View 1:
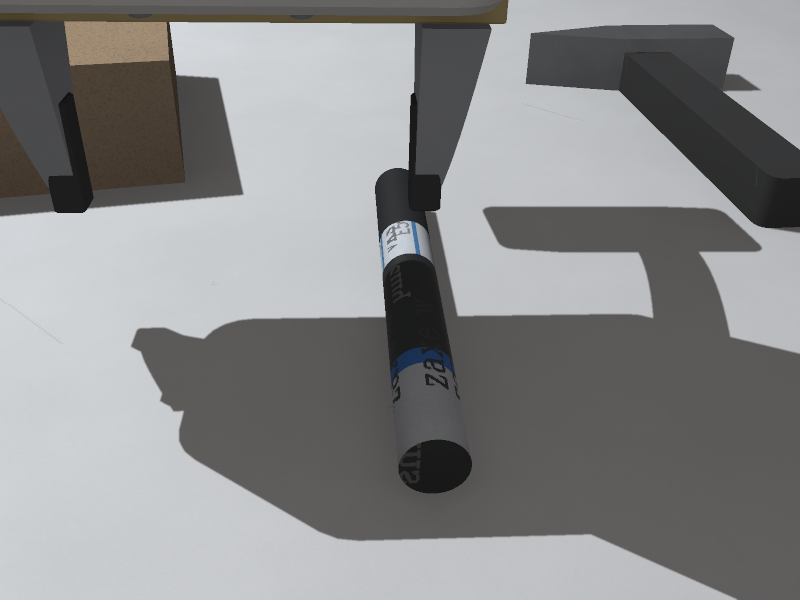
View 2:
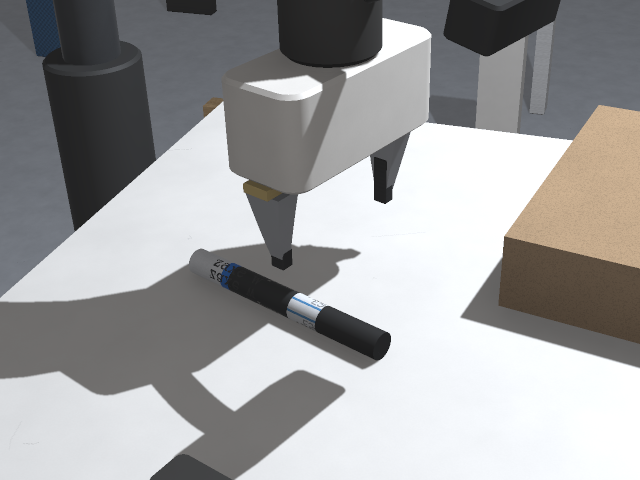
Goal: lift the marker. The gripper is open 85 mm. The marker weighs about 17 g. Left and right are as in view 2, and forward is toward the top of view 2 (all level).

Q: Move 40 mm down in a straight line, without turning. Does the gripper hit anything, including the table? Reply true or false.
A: true
